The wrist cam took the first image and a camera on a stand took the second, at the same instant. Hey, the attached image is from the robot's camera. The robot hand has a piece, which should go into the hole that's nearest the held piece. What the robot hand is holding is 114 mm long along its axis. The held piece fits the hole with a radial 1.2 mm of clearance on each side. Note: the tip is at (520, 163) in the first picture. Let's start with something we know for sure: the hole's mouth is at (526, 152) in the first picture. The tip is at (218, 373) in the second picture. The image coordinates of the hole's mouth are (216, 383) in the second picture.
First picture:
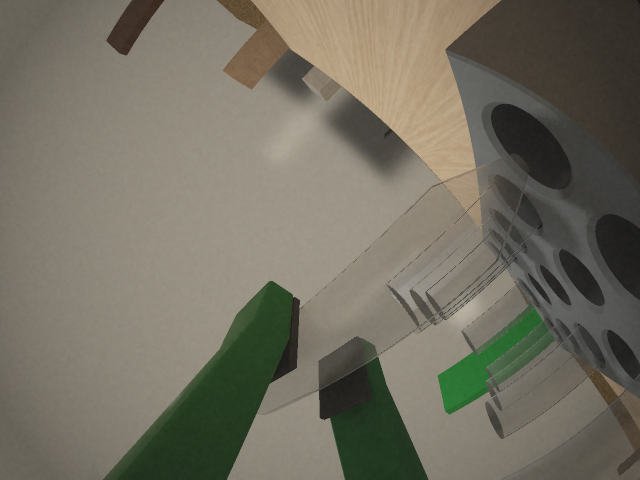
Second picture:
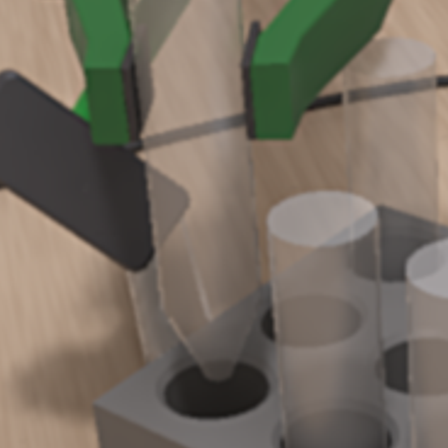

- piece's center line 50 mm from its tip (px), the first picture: (388, 292)
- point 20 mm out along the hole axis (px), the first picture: (479, 203)
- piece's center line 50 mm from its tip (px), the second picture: (203, 207)
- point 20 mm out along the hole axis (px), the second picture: (209, 320)
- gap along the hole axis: 3.3 mm
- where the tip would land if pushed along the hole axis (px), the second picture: (219, 384)
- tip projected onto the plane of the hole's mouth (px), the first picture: (526, 155)
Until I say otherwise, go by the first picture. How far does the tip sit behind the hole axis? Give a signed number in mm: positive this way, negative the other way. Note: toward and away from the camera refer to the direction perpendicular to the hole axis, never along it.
0.7
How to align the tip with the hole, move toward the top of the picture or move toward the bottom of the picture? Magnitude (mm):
up, 0.6 mm
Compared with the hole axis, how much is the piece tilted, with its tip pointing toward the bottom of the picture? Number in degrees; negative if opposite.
0
